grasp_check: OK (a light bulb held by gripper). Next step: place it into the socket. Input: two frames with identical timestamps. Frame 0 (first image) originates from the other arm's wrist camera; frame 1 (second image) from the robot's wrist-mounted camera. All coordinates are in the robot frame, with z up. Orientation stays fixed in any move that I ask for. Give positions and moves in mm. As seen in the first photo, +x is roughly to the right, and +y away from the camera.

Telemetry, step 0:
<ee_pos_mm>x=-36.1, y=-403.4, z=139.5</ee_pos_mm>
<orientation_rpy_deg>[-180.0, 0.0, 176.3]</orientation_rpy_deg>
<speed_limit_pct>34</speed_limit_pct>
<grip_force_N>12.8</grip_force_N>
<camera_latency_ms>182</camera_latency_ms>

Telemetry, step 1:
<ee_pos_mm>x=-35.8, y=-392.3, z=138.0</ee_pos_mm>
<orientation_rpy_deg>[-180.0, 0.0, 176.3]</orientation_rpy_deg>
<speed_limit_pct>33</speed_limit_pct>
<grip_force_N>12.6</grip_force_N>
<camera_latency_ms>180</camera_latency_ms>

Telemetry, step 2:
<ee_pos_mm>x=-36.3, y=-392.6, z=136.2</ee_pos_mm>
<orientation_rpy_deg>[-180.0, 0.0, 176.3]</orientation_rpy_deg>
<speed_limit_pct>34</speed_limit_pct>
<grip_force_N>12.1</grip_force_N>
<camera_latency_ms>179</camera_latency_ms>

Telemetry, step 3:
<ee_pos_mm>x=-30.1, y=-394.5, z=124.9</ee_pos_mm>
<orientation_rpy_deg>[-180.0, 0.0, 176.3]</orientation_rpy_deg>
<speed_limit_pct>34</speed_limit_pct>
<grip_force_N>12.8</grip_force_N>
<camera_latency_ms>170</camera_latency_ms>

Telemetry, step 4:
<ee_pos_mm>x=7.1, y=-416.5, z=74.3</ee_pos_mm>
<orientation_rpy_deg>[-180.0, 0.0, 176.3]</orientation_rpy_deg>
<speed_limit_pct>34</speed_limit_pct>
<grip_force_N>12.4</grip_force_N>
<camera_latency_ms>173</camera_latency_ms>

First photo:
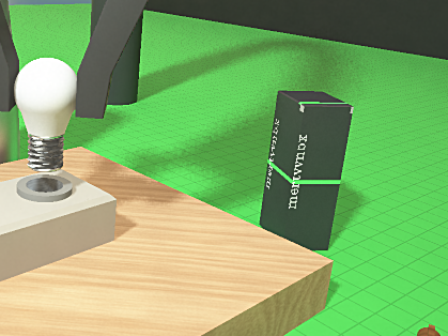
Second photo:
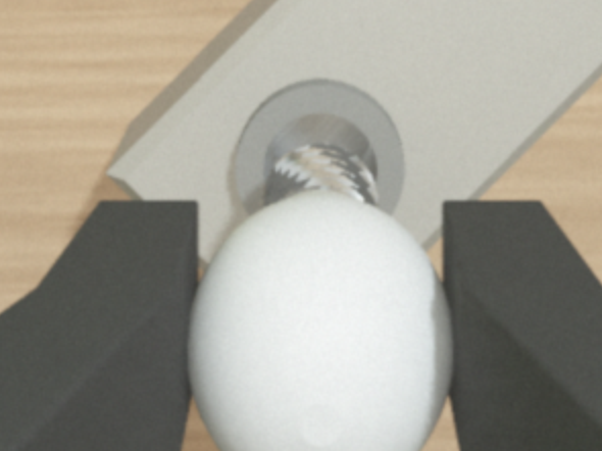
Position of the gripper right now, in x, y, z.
x=7.1, y=-416.5, z=74.3
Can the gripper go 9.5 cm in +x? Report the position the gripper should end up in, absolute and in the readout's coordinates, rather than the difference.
x=102.1, y=-416.5, z=74.3
